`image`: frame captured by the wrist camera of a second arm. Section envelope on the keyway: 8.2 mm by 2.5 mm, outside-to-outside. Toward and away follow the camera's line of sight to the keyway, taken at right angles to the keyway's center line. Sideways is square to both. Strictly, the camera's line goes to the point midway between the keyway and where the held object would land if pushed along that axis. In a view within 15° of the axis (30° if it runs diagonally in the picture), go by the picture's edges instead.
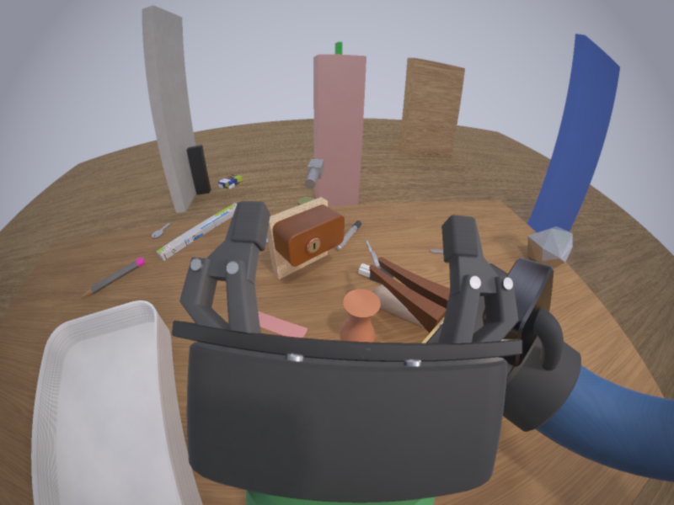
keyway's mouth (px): [314, 246]
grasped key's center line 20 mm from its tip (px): [371, 253]
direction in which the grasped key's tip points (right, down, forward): [-0.16, -0.62, 0.77]
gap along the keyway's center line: 3.28 cm
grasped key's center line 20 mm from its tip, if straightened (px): [381, 251]
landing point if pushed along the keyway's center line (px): [344, 226]
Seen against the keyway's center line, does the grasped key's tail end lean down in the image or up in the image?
down
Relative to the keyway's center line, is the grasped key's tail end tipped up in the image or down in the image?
down
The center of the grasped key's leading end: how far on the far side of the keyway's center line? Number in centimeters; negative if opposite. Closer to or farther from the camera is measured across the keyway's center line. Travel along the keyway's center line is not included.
2.21
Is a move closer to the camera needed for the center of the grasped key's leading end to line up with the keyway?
yes
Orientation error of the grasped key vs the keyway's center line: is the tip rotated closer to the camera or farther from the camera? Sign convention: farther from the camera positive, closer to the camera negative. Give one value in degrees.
22
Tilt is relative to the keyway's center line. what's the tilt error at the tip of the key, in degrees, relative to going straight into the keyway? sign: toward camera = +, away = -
-22°
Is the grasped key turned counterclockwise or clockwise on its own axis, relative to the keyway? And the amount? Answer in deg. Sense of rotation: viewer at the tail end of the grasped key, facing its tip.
Unclear from this view: probably between 13° clockwise and 33° counterclockwise. A closer look or another angle would help.
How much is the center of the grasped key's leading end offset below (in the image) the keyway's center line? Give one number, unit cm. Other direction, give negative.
-3.41
